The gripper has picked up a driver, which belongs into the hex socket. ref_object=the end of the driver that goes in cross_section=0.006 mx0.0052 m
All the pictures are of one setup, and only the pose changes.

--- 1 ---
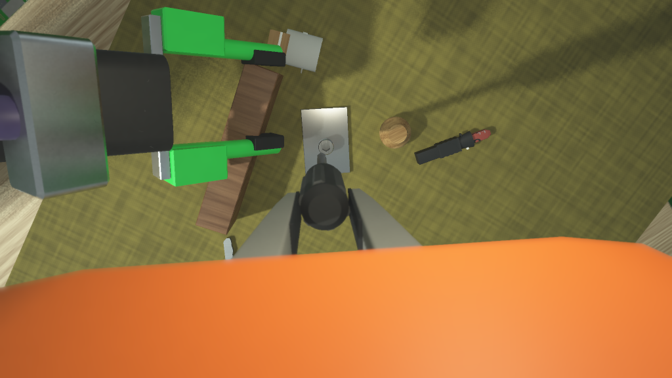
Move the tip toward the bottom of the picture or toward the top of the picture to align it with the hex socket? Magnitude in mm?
up, 1.4 mm
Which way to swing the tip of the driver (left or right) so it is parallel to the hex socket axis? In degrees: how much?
0°
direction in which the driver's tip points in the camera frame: [-0.05, -0.23, 0.97]

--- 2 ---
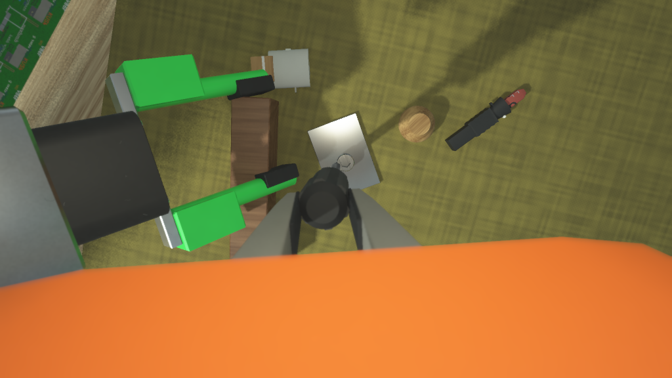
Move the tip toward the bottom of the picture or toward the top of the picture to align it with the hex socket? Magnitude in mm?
up, 2.4 mm
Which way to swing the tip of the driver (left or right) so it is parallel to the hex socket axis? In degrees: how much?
left, 2°
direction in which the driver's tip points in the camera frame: [0.04, -0.17, 0.98]

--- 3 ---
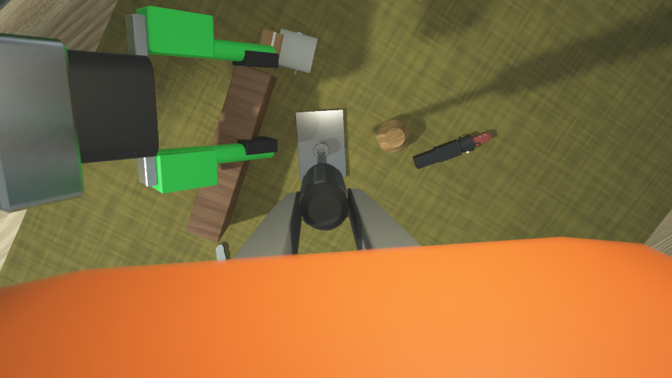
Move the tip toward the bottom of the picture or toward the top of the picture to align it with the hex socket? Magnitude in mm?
0.0 mm
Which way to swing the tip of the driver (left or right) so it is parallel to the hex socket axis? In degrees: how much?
0°
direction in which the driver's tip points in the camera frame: [-0.05, -0.23, 0.97]

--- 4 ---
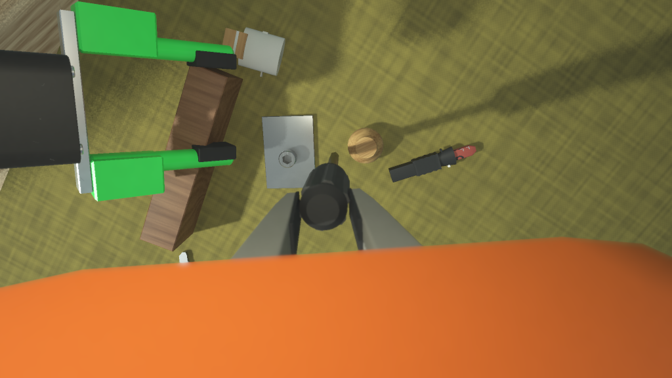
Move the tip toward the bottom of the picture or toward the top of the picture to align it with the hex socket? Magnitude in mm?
down, 3.0 mm
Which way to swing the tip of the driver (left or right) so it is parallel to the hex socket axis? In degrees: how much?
0°
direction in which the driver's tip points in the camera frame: [0.03, -0.23, 0.97]

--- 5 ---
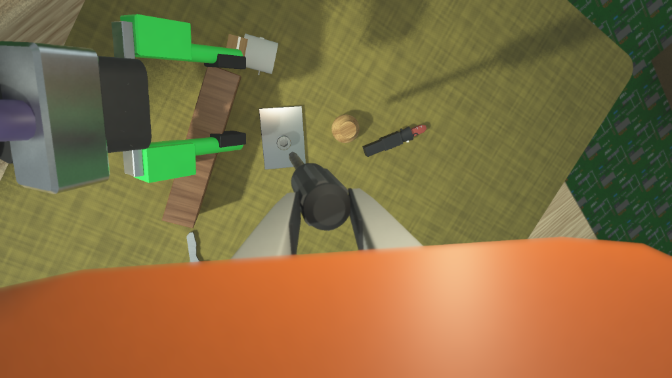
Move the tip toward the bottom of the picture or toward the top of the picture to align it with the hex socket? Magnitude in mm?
down, 0.3 mm
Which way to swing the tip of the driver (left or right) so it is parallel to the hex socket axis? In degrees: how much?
0°
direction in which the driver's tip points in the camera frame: [-0.22, -0.23, 0.95]

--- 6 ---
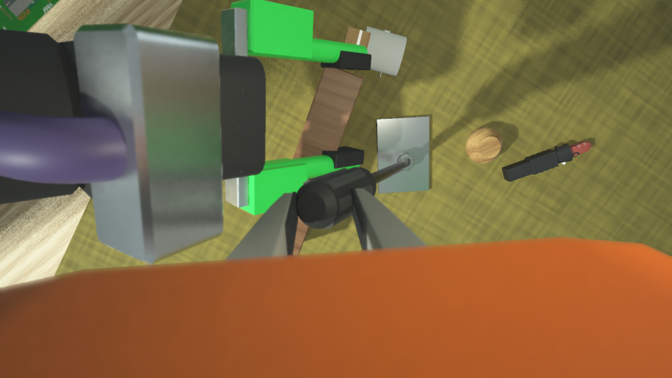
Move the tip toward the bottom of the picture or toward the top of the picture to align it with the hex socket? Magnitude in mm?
up, 1.1 mm
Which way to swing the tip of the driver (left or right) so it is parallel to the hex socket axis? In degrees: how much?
left, 28°
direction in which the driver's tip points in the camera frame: [0.43, -0.17, 0.89]

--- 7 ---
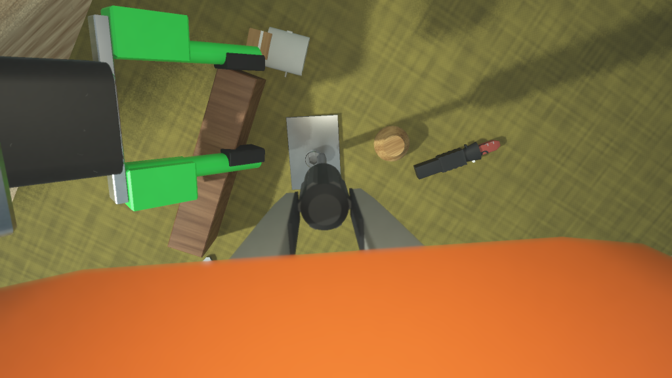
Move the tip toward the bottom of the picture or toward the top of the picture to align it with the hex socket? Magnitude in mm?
down, 2.7 mm
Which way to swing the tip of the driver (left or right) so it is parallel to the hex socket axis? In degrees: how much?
right, 2°
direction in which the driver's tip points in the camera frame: [-0.05, -0.23, 0.97]
